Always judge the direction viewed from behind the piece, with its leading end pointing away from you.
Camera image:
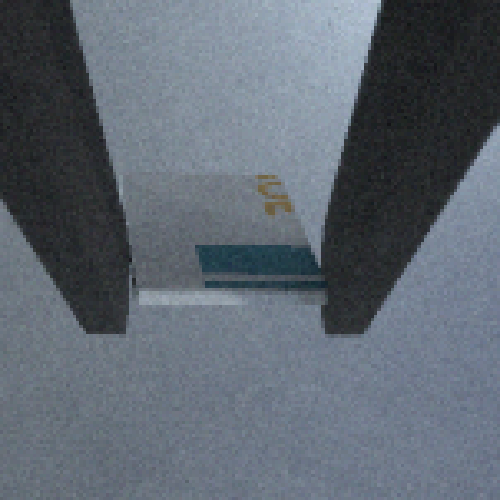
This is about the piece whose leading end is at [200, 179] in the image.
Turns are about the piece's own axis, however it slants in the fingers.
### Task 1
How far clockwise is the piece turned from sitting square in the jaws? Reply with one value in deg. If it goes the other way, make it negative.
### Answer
6
